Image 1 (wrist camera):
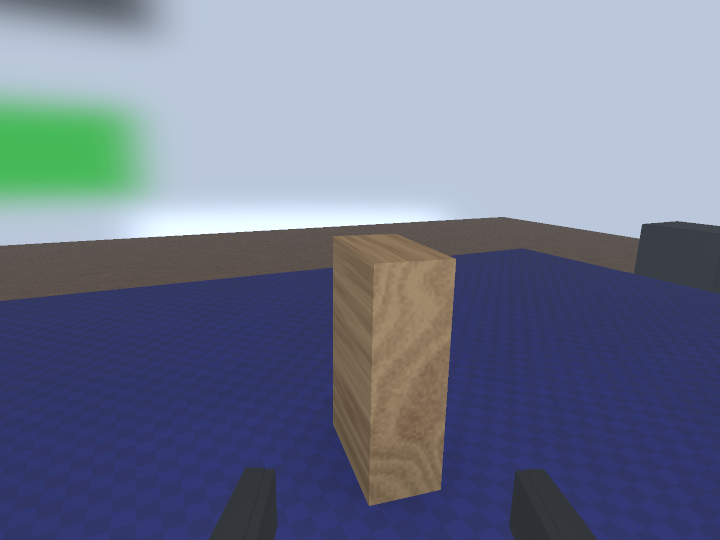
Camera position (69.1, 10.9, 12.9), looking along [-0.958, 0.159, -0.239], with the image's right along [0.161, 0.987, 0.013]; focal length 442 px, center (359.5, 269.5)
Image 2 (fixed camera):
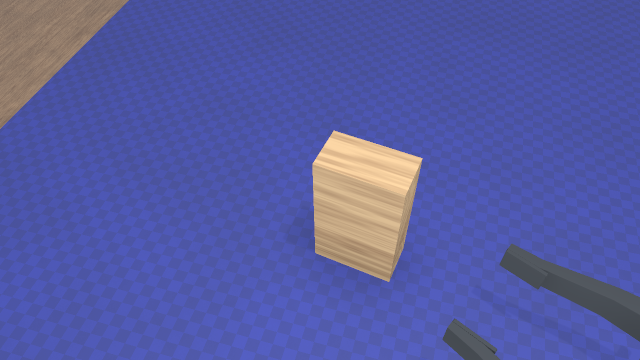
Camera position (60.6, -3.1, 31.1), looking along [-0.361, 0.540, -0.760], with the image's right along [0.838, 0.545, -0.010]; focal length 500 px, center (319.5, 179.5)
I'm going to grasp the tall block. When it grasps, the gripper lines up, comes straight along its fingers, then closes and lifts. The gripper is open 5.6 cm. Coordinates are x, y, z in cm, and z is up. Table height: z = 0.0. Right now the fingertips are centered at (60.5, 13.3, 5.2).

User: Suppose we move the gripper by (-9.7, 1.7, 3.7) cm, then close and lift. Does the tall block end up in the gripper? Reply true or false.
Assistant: true

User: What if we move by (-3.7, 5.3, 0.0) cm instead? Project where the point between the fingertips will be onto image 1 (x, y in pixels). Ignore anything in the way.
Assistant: (522, 399)

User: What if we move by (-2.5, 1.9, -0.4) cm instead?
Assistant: (437, 440)
